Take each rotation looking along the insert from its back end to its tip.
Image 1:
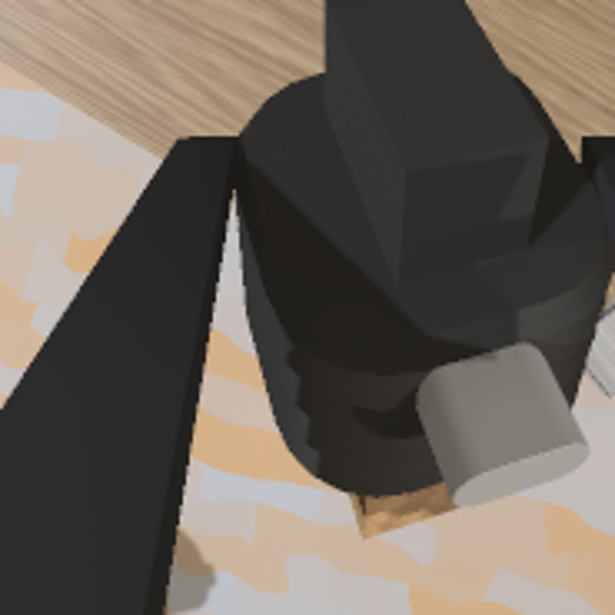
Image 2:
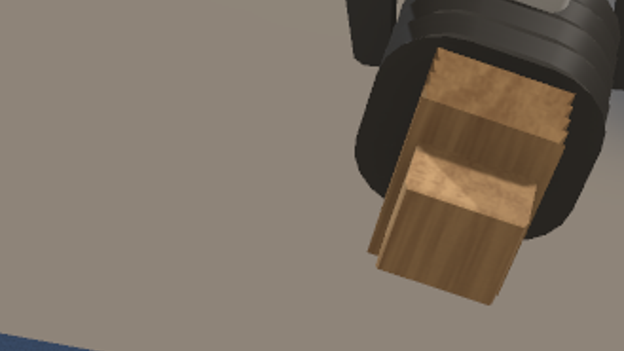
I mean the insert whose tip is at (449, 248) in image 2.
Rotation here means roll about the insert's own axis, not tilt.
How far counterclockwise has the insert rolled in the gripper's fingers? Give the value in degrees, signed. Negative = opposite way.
17
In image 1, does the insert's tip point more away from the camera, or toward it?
away
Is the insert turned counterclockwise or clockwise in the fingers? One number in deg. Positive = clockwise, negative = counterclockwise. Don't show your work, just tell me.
-17
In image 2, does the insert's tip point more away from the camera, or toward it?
toward
